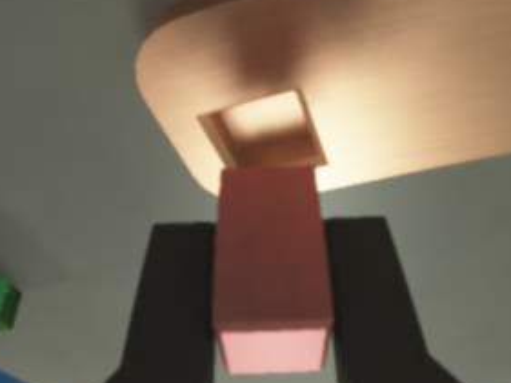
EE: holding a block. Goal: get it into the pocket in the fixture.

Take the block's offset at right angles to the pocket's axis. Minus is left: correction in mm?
-1 mm
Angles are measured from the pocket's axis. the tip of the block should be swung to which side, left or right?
right
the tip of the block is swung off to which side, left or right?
left
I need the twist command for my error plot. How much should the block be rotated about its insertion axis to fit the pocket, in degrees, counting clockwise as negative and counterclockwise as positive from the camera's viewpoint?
18°
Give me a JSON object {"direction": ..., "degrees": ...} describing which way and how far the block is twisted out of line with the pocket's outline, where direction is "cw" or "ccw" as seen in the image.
{"direction": "cw", "degrees": 18}
